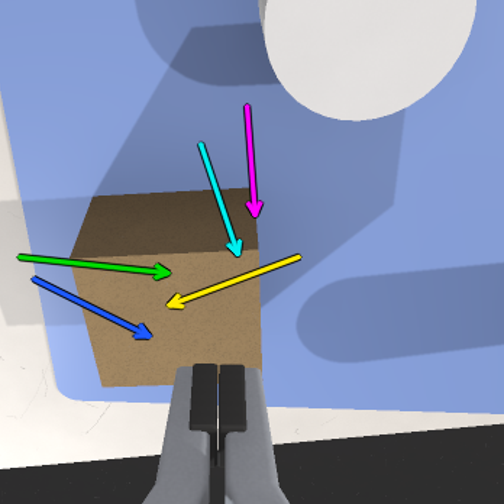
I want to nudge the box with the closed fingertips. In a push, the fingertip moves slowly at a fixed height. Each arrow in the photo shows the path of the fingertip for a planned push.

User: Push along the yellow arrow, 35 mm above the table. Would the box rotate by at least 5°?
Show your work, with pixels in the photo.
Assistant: The push goes from [298, 256] to [169, 305].
In the photo, it goes mostly left.
The center of mass is at [177, 288]. Projected to the push's height, it's at [175, 301].
The push's line passes through the center of mass.
Pushing left, through the center of mass, slides it with almost no turn.
Answer: No.
